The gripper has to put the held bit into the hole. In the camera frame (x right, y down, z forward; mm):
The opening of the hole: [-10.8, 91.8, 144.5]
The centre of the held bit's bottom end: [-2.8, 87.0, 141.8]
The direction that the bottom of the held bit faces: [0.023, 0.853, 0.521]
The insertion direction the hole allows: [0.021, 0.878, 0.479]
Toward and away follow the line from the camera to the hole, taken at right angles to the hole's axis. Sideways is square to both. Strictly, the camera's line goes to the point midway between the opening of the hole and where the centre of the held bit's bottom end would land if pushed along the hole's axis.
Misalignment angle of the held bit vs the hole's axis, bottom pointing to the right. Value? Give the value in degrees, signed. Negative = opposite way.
0
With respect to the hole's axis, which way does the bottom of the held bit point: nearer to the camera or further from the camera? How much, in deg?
3° further
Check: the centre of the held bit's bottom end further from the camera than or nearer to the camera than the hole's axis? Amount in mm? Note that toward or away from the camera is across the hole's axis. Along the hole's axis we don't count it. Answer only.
1 mm nearer
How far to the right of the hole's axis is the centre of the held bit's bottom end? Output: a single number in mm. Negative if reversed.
+8
